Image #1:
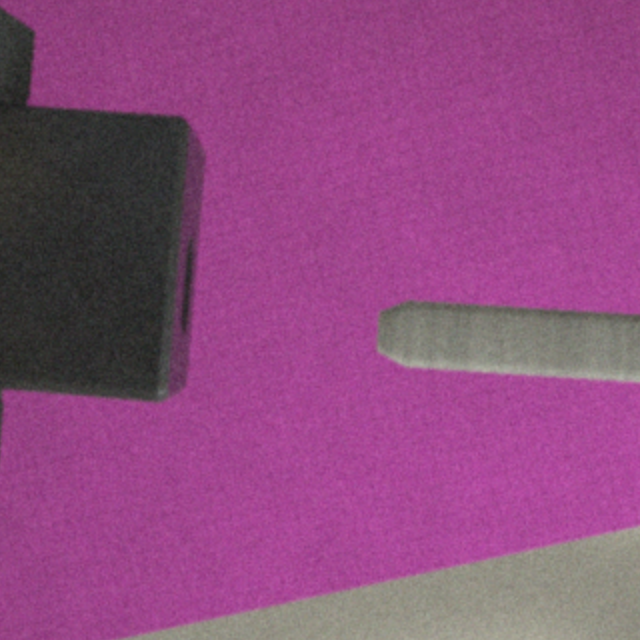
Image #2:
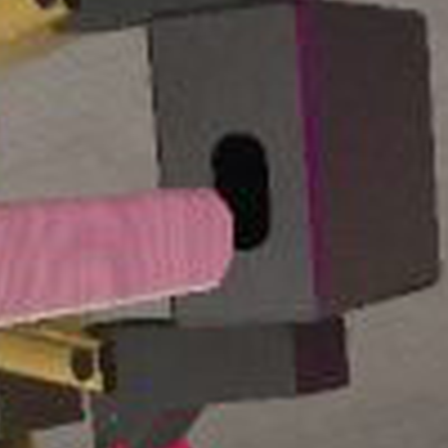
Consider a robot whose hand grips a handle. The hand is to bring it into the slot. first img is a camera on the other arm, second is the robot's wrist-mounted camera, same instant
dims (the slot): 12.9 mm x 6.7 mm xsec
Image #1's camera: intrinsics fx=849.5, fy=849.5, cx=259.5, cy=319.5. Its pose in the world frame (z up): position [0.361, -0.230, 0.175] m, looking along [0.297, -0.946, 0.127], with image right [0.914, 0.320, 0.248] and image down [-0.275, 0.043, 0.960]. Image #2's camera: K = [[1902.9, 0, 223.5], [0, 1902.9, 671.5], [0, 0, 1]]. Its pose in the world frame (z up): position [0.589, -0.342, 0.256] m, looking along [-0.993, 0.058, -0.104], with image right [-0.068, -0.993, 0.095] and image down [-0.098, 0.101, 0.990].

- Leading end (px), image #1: (378, 331)
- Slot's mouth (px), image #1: (187, 285)
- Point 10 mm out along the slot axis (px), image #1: (264, 292)
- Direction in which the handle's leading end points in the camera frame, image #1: [-1.00, -0.06, 0.04]
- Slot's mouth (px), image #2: (241, 191)
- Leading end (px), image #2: (223, 236)
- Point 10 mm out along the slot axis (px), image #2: (204, 195)
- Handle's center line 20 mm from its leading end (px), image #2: (134, 247)
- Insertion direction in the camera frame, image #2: [0.40, -0.27, 0.88]
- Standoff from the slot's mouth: 25.8 mm
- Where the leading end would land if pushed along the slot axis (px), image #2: (317, 221)
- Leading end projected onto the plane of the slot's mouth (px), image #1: (193, 316)
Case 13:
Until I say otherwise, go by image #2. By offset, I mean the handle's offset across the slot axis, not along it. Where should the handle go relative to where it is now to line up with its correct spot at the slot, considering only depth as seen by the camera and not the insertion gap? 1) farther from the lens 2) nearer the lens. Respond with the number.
1
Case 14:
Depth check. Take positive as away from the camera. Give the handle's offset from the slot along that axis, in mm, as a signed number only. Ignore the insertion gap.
-8.5
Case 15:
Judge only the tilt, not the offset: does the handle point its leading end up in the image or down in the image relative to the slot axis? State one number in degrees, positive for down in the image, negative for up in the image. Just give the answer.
1
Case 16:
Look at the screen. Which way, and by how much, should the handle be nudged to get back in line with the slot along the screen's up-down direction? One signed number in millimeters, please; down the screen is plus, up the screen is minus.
-4.2 mm
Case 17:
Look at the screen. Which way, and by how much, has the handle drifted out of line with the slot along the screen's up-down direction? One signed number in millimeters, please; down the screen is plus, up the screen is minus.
+4.2 mm
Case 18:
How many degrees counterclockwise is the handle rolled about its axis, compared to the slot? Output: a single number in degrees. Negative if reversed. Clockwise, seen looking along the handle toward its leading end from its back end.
-4
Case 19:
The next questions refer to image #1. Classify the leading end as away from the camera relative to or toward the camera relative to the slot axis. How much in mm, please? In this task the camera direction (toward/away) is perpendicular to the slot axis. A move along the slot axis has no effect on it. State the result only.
8.6 mm away
